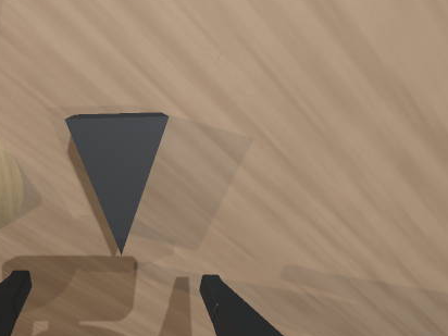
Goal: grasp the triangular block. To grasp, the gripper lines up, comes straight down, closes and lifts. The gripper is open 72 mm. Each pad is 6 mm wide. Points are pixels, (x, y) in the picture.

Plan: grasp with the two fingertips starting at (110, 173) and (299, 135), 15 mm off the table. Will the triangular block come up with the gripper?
No
